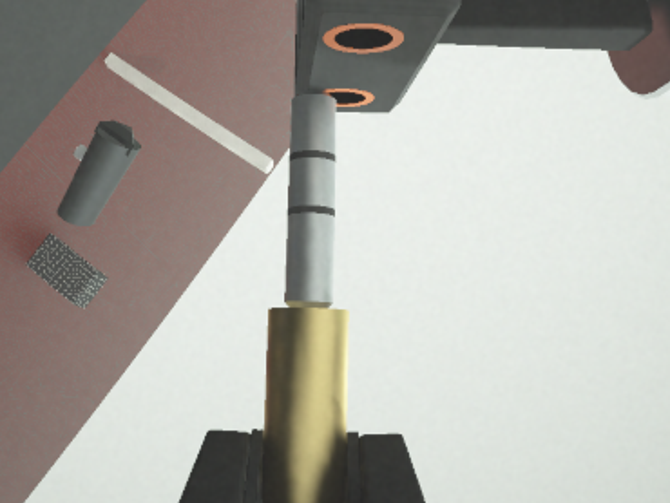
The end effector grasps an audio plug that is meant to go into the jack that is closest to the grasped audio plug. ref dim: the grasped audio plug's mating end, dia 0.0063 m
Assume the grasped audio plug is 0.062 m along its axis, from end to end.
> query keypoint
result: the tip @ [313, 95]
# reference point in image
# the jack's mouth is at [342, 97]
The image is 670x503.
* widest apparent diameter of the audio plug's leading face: 31 px
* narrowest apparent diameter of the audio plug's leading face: 11 px
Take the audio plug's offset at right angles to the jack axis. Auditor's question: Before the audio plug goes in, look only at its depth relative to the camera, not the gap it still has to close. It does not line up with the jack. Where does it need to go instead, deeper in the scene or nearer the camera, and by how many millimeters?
Deeper in the scene, 2 mm
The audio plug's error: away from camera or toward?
Toward the camera.
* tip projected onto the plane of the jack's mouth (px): [313, 93]
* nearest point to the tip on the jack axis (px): [342, 99]
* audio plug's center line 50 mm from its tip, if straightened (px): [305, 455]
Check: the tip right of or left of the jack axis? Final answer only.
left
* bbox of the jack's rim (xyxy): [319, 91, 365, 104]
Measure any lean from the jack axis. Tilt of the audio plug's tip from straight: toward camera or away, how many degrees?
Away, 4°
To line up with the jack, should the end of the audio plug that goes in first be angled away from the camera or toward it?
toward
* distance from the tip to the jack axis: 5 mm
